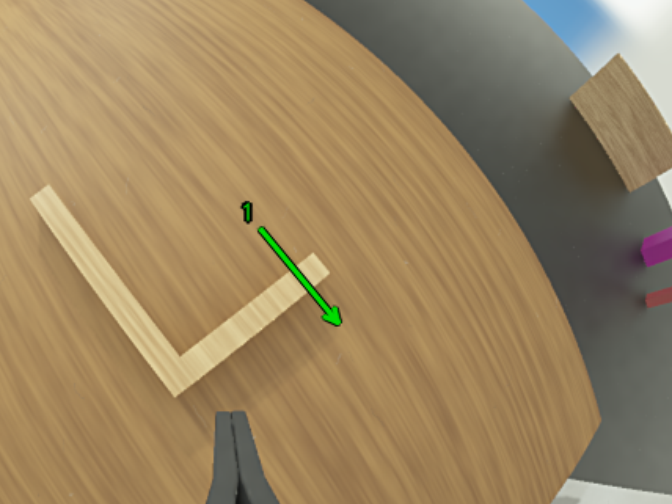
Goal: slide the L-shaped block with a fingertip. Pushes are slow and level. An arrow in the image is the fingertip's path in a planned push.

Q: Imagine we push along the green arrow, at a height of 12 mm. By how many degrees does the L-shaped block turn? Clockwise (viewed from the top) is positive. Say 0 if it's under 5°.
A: 27
